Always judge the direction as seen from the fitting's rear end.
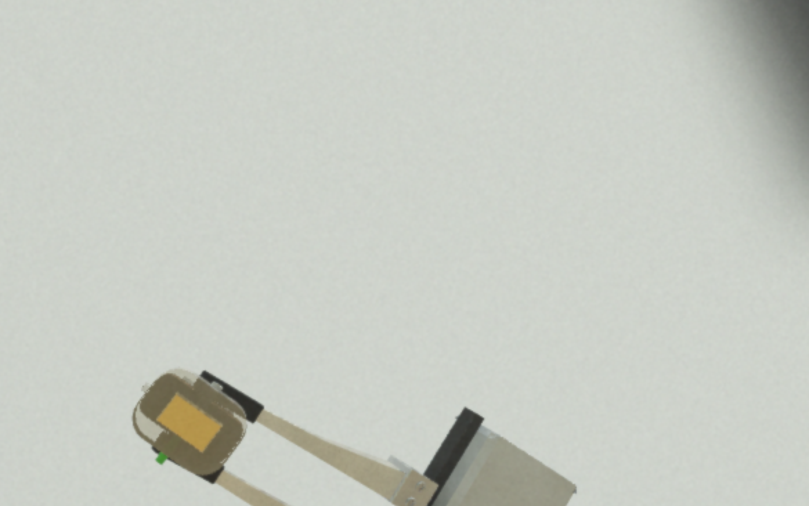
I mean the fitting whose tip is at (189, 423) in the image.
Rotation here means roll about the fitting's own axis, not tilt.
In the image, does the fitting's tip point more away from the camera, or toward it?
toward

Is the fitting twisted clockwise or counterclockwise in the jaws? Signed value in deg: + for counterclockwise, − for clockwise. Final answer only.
4
